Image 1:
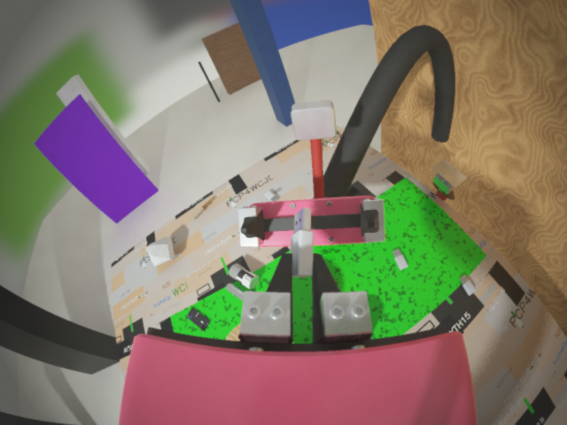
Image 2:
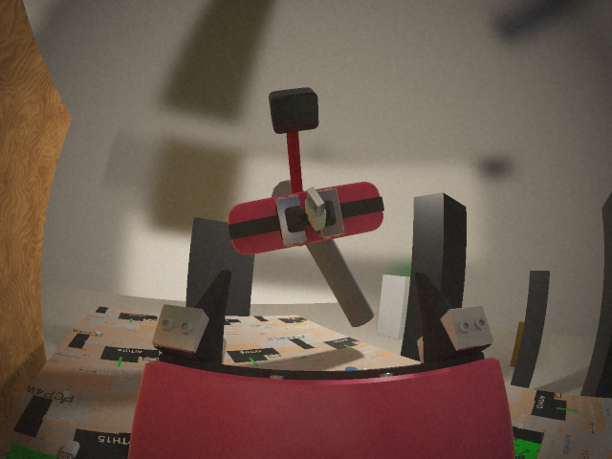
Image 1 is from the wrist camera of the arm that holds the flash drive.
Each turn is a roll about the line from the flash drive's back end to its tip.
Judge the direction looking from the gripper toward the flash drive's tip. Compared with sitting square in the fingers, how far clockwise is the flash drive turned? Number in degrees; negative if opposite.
+18
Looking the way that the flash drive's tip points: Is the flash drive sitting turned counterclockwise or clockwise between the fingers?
clockwise
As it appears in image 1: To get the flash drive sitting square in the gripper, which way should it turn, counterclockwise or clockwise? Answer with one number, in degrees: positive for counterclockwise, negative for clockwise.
+18
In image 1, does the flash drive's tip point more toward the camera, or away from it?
away
